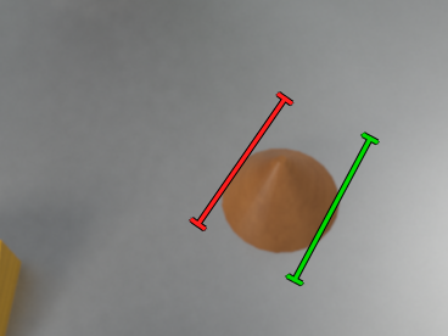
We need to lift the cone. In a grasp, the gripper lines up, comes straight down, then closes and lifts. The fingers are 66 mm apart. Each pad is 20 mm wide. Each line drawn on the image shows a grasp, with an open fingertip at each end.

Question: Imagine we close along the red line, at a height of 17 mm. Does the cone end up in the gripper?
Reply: No
